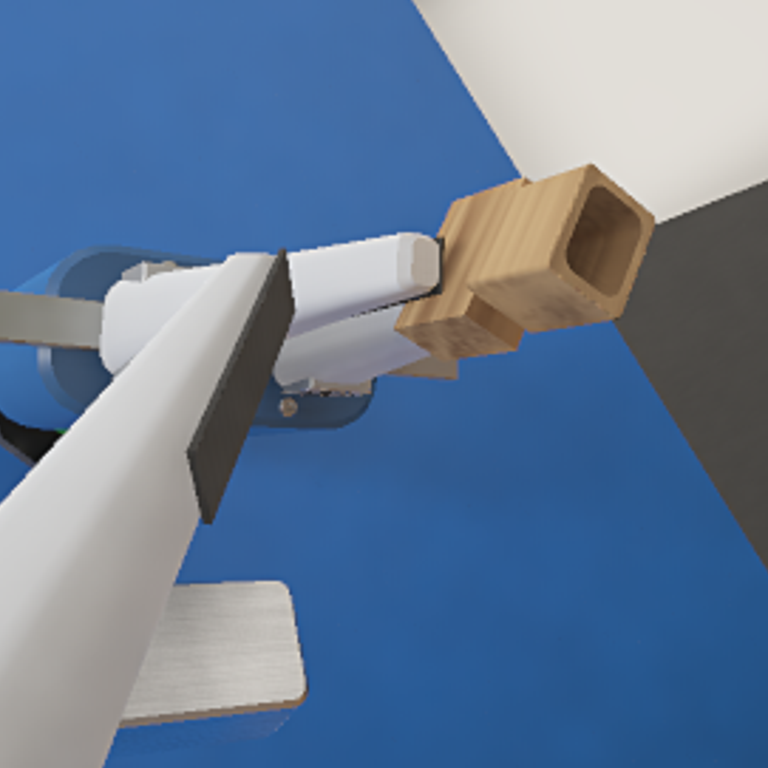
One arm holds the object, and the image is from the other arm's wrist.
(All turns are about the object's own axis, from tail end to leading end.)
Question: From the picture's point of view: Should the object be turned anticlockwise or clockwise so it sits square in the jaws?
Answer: anticlockwise

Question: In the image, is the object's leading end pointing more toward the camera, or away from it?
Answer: toward
